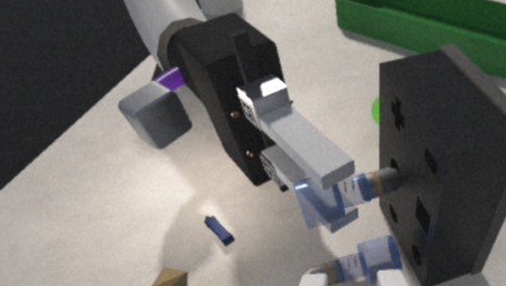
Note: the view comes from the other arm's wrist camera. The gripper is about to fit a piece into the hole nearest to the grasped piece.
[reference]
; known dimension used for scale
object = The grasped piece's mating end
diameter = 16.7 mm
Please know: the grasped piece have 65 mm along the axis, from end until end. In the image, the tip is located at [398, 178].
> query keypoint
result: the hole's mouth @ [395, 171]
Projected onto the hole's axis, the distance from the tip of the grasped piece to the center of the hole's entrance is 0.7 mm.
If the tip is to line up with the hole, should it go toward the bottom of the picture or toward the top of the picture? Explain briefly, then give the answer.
Tip at [398, 178], hole at [395, 171]
Gap along the axis ≈ 0.7 mm
Pushed straight in, it lands at [399, 177]
Its miss has a component of 7.5 px toward the bottom of the picture
Scale that way ≈ 1.56 px/mm
Offset = 7.5 / 1.56 = 4.8 mm
Answer: Up
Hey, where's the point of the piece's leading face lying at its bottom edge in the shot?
[400, 186]
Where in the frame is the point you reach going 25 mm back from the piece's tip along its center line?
[362, 188]
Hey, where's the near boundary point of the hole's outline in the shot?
[399, 169]
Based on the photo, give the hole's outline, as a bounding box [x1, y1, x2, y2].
[390, 157, 400, 184]
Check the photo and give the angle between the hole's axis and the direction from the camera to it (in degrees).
72°
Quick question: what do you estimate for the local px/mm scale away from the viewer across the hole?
0.5
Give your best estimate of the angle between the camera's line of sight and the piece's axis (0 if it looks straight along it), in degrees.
72°
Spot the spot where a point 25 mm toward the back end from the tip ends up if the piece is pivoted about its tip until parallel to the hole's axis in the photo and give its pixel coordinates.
[362, 188]
